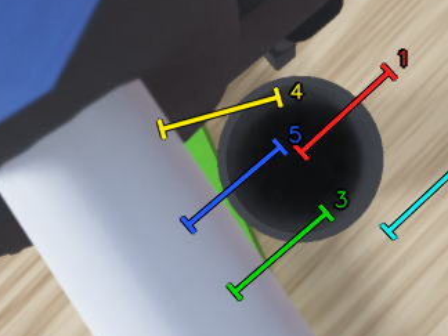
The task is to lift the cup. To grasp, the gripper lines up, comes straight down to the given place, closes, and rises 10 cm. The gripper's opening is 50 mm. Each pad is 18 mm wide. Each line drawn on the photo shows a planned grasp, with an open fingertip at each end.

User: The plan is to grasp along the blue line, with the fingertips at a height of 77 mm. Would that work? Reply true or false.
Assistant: true
